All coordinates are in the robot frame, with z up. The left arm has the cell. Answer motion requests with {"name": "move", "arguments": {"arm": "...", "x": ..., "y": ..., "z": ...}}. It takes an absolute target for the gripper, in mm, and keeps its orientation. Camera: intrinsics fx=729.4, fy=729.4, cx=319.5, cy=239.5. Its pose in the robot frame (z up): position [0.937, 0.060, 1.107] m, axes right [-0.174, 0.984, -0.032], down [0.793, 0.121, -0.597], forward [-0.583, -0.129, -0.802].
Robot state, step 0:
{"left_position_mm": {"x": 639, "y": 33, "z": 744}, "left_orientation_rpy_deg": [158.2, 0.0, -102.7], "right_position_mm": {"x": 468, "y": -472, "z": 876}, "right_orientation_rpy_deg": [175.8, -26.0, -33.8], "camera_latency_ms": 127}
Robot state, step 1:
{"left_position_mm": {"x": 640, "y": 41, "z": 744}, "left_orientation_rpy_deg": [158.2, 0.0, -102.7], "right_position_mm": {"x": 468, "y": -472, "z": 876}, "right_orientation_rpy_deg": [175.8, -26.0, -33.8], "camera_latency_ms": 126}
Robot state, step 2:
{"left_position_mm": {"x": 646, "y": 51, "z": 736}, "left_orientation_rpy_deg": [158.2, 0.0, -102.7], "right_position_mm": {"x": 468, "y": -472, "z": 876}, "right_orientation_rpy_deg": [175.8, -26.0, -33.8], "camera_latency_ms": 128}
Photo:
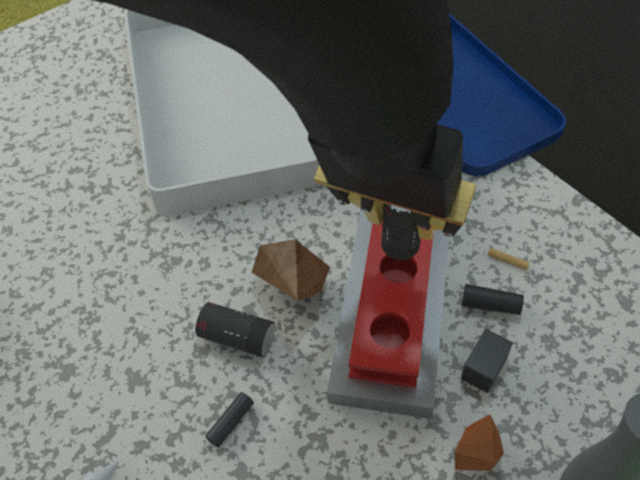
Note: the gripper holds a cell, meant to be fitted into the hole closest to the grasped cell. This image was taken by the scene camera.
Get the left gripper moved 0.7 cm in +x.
{"name": "move", "arguments": {"arm": "left", "x": 653, "y": 51, "z": 736}}

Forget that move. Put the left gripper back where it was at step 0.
{"name": "move", "arguments": {"arm": "left", "x": 639, "y": 33, "z": 744}}

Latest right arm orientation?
[175.8, -26.0, -33.8]
